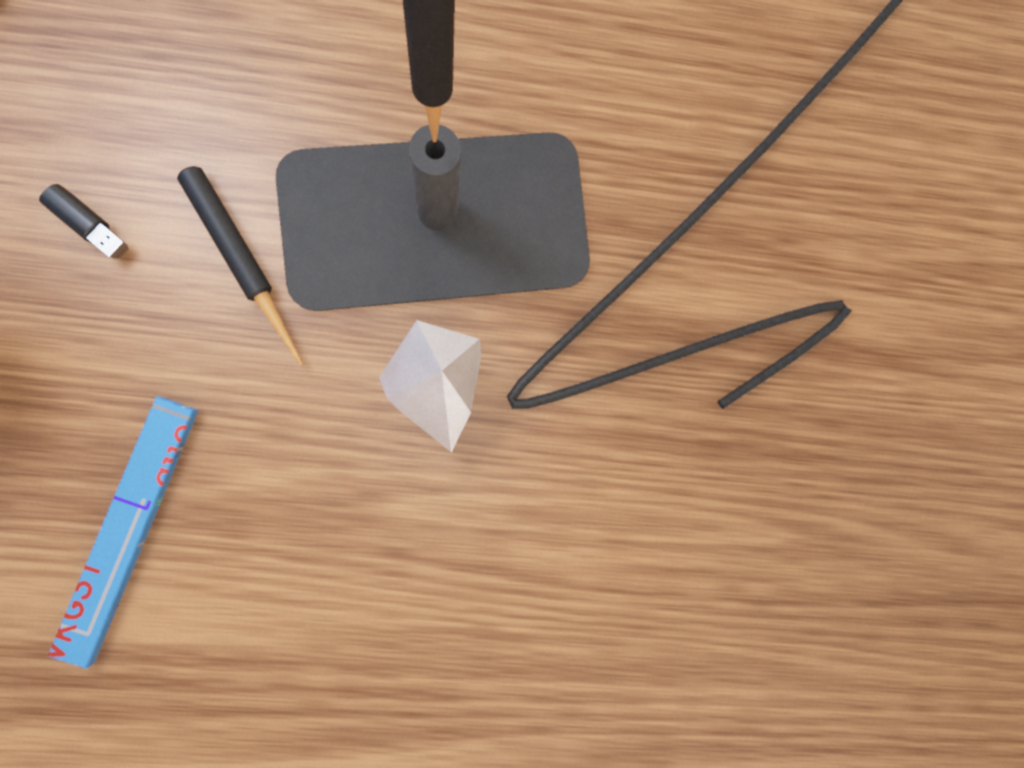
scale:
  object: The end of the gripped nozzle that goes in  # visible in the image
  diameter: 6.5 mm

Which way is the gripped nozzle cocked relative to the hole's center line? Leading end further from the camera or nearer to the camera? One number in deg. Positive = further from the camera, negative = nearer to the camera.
0
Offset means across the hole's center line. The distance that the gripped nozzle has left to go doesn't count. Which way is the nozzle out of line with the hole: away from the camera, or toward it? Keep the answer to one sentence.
It is out of line toward the camera.
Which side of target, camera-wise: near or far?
Near.
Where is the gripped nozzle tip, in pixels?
[434, 140]
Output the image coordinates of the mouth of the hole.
[435, 149]
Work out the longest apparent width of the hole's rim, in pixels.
21
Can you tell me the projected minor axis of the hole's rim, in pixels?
20
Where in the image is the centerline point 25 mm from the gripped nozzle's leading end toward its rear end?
[433, 104]
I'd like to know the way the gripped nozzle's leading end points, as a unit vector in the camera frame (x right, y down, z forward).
[-0.10, 0.04, 0.99]
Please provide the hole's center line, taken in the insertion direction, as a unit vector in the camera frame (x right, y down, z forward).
[-0.10, 0.04, 0.99]
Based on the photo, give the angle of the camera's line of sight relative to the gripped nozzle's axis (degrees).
23
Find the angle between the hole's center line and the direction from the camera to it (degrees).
22
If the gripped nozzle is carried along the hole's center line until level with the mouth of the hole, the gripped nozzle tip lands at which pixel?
[435, 151]
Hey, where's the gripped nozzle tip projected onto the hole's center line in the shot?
[434, 138]
